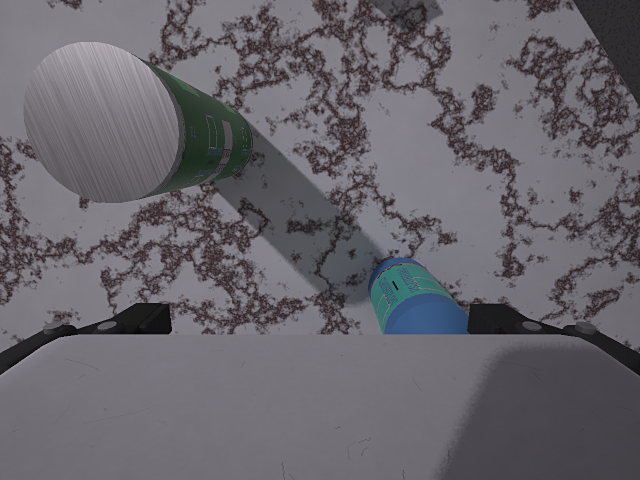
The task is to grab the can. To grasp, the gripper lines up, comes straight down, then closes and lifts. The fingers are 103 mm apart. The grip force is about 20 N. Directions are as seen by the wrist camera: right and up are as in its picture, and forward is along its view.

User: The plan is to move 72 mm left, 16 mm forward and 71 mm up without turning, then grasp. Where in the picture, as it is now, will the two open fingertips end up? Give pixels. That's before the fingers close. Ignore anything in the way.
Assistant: (8, 128) and (268, 128)

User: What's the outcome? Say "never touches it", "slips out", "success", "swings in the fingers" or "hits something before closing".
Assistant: success

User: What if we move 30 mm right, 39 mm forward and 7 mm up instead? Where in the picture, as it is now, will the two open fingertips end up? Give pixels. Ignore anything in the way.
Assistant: (273, 283) and (496, 283)

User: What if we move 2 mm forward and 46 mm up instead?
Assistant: (173, 185) and (465, 185)

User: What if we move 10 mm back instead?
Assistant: (156, 324) and (482, 324)

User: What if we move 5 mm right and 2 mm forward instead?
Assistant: (189, 315) and (480, 315)

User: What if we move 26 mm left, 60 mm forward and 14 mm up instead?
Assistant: (172, 264) and (368, 264)

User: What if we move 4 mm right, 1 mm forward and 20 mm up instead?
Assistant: (183, 257) and (478, 257)

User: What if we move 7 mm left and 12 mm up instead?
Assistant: (151, 281) and (447, 281)
